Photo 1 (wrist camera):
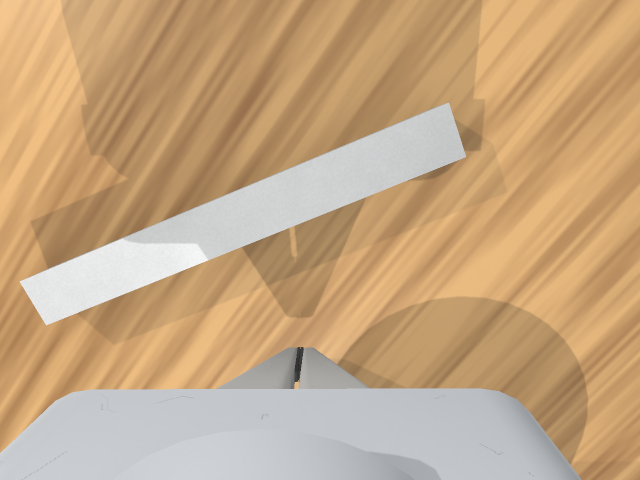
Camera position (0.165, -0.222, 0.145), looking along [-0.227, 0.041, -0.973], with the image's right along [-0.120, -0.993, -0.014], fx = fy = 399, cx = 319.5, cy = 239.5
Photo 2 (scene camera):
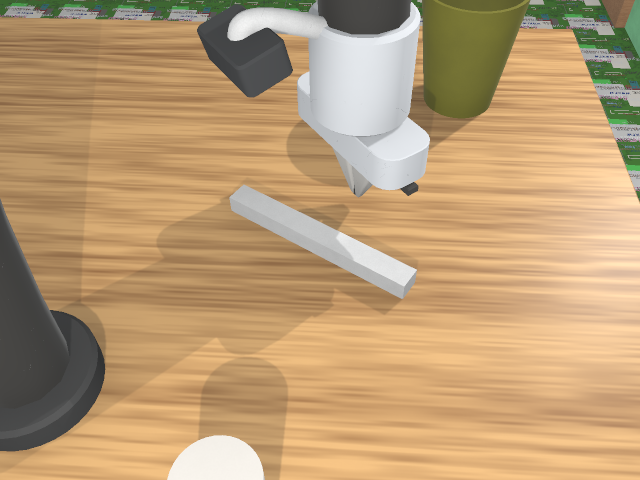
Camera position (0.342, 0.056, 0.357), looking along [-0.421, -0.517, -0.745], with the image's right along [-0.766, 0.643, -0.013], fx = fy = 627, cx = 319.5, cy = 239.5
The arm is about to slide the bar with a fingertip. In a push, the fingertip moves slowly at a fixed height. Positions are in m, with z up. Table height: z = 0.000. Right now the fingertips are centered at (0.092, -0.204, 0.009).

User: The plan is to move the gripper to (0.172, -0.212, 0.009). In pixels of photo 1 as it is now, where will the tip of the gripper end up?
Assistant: (291, 128)

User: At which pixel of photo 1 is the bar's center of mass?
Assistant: (237, 218)

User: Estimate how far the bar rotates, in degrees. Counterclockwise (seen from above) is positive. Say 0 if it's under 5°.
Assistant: 23

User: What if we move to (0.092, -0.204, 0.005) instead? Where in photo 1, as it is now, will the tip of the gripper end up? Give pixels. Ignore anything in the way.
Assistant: (301, 345)
